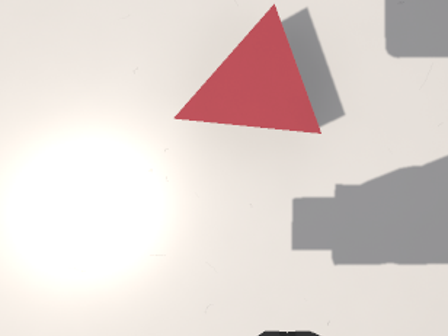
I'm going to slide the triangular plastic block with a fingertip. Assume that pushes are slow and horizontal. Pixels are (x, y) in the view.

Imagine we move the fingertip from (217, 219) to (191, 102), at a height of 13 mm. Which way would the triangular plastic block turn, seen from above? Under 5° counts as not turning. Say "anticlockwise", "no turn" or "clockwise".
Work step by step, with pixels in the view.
In the view, it goes mostly up.
The center of mass is at (255, 90).
The push's line passes left of the center of mass.
Pushing up, left of the center of mass, turns it clockwise.
Answer: clockwise
